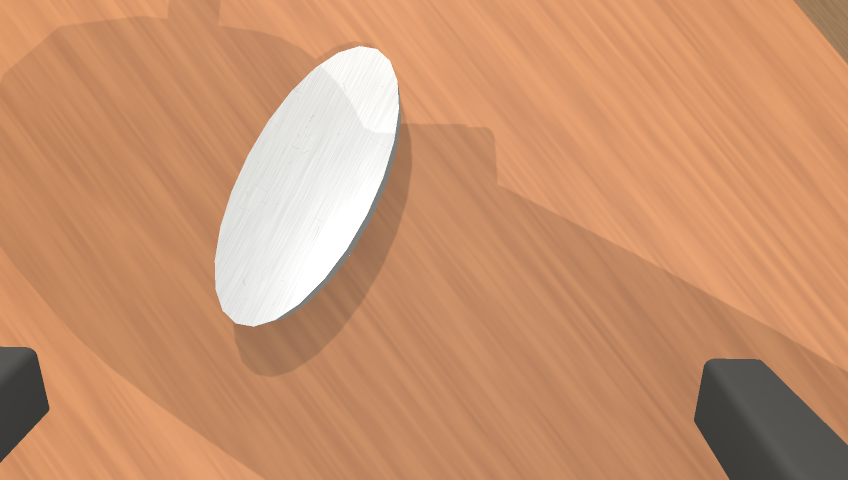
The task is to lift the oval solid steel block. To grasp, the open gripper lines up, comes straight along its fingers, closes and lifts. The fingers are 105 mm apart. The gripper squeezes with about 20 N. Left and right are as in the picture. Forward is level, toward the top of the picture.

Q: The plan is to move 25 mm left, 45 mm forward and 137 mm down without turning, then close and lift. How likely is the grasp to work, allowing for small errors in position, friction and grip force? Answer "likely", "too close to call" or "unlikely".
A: likely

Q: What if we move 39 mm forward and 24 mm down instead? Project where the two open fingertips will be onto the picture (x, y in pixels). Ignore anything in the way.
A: (121, 167) and (644, 174)

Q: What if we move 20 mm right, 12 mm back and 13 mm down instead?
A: (192, 438) and (781, 449)

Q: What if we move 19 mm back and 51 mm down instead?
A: (170, 431) and (613, 439)

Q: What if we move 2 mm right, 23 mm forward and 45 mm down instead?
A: (171, 254) and (623, 261)

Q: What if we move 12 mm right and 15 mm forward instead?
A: (122, 286) and (772, 296)
